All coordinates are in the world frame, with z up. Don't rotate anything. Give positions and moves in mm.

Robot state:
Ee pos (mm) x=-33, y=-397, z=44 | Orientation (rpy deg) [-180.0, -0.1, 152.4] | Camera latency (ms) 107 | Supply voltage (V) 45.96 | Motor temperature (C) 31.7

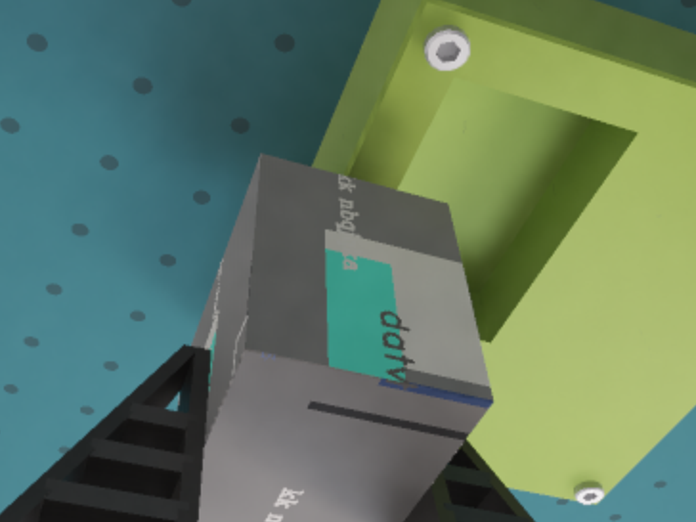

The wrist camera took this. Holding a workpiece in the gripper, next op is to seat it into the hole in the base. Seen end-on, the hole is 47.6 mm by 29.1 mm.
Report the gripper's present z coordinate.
44 mm
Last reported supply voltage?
45.96 V
